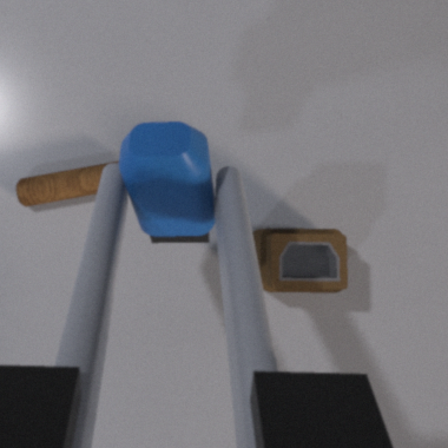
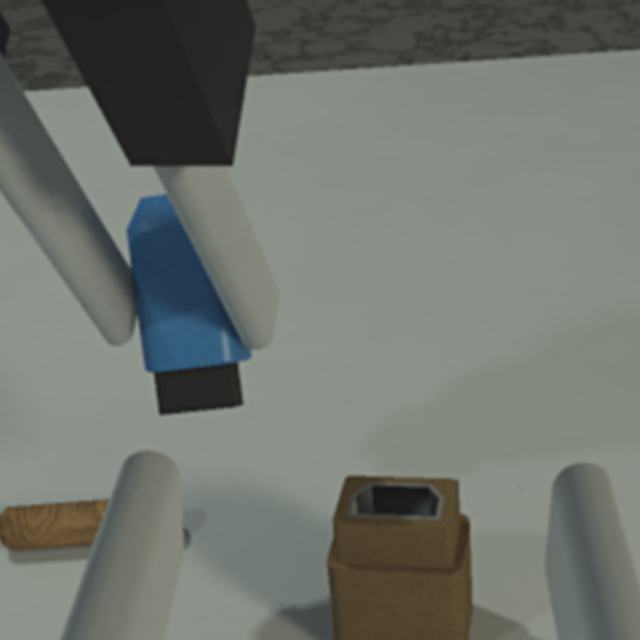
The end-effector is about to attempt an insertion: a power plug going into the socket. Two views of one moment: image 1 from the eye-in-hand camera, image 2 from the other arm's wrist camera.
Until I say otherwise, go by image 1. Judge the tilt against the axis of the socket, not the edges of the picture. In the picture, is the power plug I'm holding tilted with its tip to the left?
No

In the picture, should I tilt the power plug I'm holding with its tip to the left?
Yes

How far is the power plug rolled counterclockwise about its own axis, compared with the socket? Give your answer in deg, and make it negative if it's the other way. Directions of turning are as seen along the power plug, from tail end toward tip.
-1

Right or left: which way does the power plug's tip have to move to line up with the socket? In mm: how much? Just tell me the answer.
41.3 mm right

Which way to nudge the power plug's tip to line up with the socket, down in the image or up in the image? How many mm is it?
10.2 mm down

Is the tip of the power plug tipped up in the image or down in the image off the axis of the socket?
down

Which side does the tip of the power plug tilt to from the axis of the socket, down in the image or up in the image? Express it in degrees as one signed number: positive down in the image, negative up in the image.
+27

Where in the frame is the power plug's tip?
(181, 228)

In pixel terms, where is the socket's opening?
(309, 261)

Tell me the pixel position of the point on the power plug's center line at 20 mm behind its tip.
(172, 193)

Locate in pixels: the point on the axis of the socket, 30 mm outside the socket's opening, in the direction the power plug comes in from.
(335, 265)

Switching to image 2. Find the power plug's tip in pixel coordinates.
(204, 409)

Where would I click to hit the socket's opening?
(396, 500)

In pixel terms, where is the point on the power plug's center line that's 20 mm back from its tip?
(192, 315)

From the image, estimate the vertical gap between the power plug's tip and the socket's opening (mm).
14.7

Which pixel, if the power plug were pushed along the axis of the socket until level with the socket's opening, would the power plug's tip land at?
(213, 467)

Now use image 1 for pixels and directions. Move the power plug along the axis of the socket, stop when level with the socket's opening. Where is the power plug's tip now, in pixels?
(180, 229)
